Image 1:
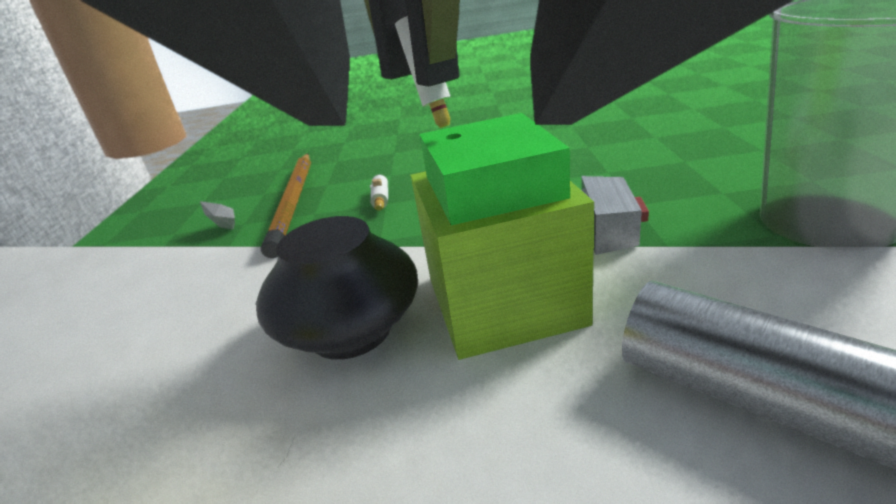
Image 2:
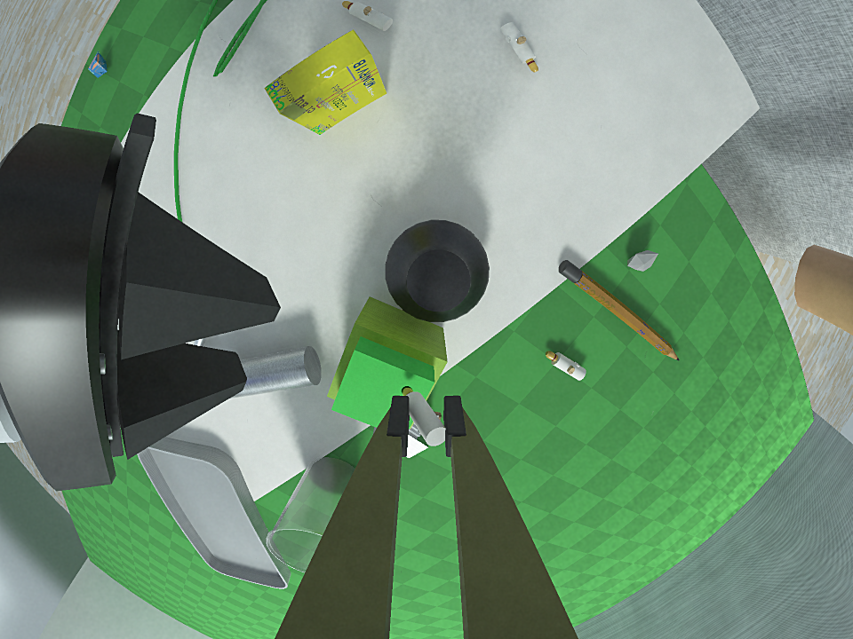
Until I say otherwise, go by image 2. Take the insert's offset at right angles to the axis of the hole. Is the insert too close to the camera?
Yes.
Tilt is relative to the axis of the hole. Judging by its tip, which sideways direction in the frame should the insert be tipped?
Right
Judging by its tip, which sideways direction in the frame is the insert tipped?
Left
